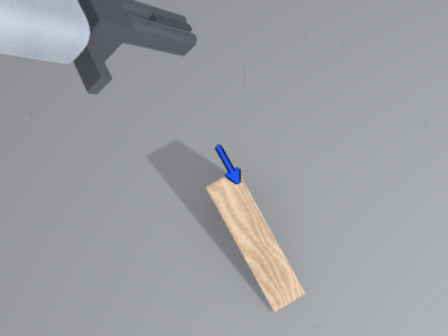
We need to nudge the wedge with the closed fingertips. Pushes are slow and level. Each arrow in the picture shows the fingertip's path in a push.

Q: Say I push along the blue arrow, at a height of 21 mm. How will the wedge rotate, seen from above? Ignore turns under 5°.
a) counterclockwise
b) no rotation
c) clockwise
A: b
